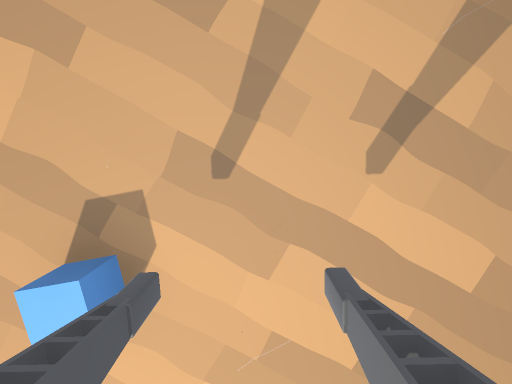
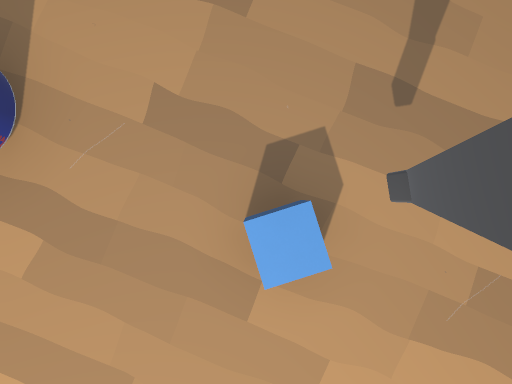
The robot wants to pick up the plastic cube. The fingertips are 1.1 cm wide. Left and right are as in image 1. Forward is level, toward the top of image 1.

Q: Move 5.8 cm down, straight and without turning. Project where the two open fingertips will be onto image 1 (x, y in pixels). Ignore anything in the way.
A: [191, 244] and [303, 241]

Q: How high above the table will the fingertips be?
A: -1.4 cm

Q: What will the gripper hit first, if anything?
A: The table

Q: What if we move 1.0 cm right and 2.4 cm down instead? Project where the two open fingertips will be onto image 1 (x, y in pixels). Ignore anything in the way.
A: [194, 264] and [331, 261]
